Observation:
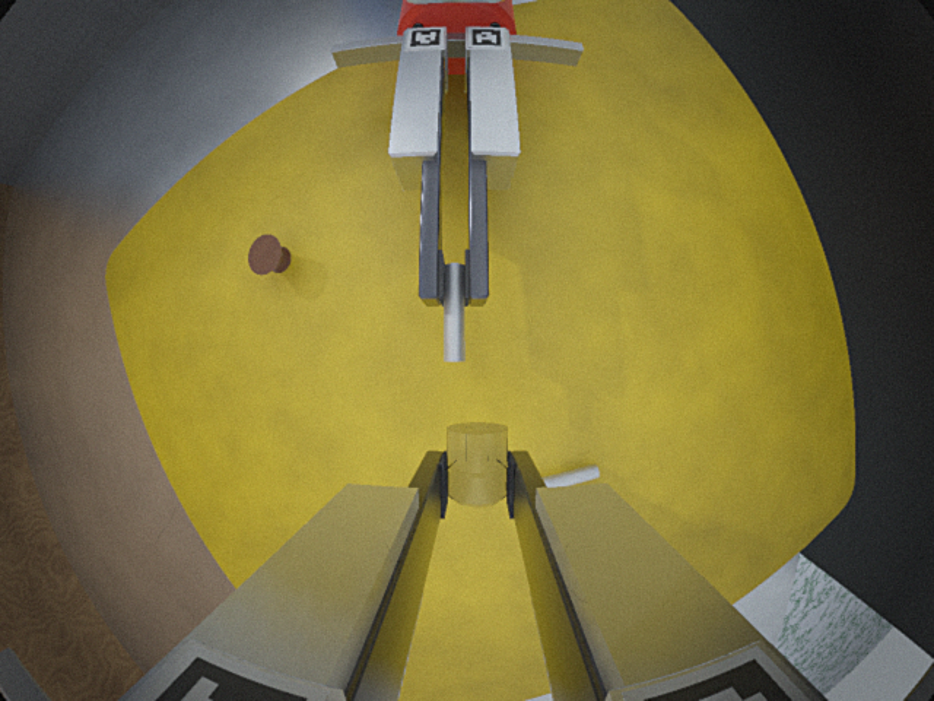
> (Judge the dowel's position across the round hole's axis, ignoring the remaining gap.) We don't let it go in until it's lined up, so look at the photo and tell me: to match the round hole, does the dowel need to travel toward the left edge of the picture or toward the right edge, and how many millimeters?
Toward the right edge, 8 mm
